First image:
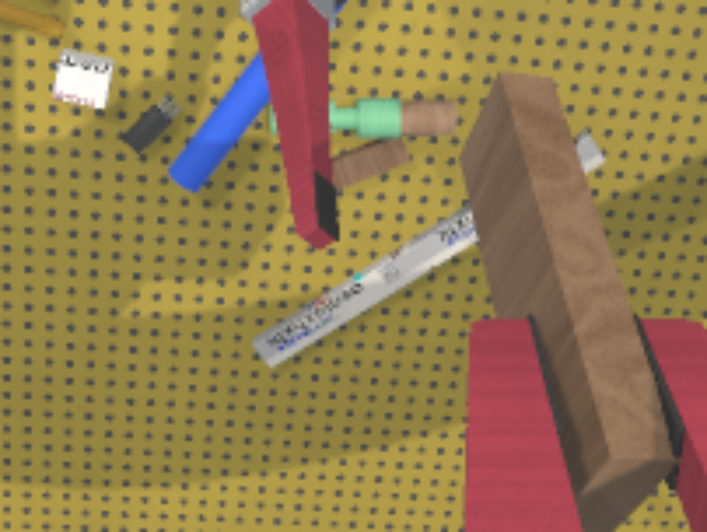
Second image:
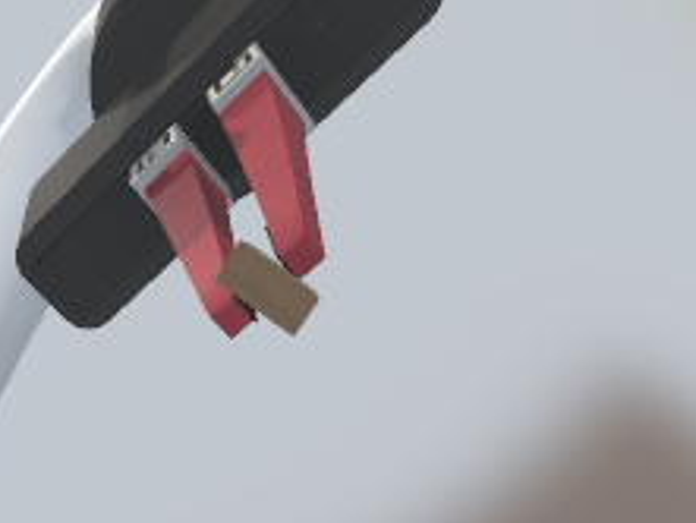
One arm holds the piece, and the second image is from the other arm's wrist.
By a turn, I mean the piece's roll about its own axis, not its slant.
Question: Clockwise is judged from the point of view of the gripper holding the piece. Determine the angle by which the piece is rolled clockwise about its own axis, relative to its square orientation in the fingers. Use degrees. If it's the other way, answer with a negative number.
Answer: 16
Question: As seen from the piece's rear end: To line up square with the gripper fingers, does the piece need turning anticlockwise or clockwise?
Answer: Anticlockwise
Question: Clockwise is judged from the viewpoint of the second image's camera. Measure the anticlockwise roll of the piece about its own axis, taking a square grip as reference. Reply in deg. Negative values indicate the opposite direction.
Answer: 16
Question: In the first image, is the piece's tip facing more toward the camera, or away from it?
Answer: Away
